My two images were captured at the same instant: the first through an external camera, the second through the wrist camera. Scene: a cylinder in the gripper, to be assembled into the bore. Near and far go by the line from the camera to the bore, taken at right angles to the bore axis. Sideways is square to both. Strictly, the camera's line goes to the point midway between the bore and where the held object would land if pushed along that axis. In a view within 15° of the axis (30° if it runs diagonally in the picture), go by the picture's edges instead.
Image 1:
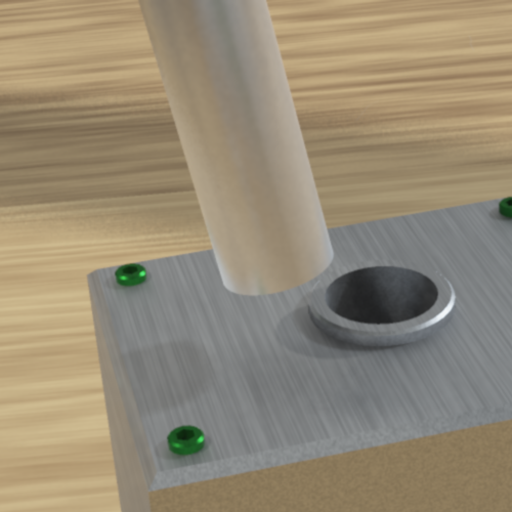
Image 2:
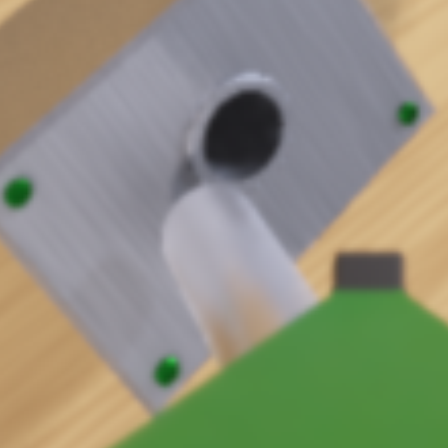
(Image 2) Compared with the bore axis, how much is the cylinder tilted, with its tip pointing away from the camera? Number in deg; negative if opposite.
9
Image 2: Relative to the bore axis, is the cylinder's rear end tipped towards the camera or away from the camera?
Towards
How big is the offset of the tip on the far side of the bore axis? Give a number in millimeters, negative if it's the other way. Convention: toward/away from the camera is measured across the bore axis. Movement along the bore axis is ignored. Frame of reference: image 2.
-0.7
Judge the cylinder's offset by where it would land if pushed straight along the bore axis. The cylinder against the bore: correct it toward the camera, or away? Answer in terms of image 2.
away
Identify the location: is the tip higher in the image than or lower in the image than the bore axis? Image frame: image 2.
Lower
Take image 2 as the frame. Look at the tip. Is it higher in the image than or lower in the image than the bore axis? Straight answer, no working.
Lower
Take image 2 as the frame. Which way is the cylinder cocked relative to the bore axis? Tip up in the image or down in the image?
Up
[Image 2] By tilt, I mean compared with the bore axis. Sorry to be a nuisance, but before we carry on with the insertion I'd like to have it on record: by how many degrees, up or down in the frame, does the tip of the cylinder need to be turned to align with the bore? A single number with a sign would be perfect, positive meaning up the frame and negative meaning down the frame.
-7°
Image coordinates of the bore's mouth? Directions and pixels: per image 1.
(381, 294)
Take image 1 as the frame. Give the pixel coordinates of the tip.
(277, 266)
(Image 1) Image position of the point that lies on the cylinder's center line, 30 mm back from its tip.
(212, 36)
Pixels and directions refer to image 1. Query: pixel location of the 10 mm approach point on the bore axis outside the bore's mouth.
(378, 225)
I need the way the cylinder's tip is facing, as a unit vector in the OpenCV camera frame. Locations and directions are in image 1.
[0.25, 0.87, 0.42]
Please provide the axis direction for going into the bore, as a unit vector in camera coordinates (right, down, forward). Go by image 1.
[0.07, 0.86, 0.50]
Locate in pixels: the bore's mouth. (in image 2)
(243, 135)
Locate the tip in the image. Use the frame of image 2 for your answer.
(209, 231)
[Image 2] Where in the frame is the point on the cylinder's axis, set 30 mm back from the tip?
(263, 324)
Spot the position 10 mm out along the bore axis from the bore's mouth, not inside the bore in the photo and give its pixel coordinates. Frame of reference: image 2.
(273, 153)
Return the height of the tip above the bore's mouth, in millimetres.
8.2 mm
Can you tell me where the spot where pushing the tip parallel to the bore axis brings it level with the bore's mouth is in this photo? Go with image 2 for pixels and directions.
(186, 213)
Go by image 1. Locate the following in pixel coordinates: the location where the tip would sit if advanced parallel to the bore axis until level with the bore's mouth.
(282, 324)
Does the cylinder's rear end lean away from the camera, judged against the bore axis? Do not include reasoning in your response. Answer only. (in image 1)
Yes
